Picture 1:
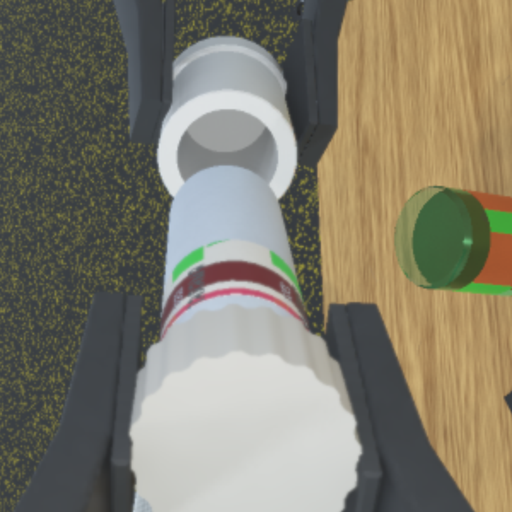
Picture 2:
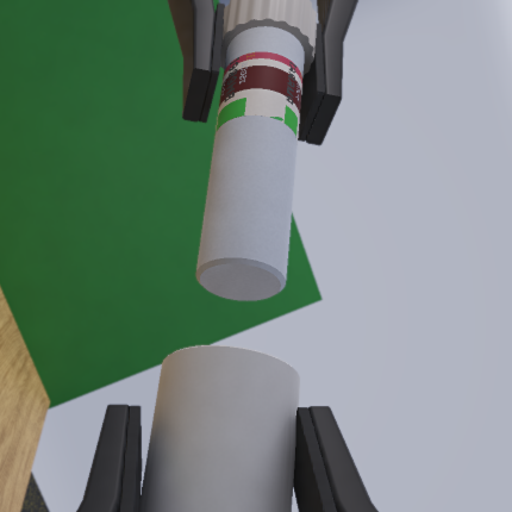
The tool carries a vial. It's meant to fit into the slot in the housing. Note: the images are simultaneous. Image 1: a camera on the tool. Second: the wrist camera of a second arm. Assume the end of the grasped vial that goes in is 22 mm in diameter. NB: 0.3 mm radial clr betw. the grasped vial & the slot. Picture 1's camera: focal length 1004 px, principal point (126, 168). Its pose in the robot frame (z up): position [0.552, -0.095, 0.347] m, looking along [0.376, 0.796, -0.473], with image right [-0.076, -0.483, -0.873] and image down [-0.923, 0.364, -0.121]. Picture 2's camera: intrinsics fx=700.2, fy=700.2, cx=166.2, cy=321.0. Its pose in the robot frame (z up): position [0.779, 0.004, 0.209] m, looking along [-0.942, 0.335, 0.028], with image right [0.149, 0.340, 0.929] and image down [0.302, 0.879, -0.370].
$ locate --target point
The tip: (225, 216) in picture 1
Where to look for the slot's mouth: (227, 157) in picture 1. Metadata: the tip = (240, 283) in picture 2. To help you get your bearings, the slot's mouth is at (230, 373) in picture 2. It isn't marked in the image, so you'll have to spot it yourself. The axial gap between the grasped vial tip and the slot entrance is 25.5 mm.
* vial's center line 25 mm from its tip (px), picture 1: (228, 263)
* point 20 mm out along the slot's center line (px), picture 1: (228, 188)
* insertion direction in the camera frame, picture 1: [0.08, -0.33, 0.94]
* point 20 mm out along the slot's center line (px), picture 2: (239, 295)
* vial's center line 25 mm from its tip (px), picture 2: (249, 197)
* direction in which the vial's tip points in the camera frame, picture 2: [-0.14, 0.91, -0.39]
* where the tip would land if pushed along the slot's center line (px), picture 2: (228, 379)
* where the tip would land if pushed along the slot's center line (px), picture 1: (223, 174)
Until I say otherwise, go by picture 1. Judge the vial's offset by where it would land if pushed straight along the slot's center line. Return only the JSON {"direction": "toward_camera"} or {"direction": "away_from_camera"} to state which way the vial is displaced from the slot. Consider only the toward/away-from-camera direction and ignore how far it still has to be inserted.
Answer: {"direction": "away_from_camera"}
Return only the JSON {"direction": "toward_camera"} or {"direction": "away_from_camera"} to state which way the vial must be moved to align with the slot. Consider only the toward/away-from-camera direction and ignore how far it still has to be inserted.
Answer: {"direction": "toward_camera"}
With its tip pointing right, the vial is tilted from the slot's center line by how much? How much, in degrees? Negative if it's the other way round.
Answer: -0.9
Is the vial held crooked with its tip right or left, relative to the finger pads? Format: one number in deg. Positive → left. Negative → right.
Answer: -0.8
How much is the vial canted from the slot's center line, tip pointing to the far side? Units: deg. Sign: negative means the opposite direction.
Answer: 2.5
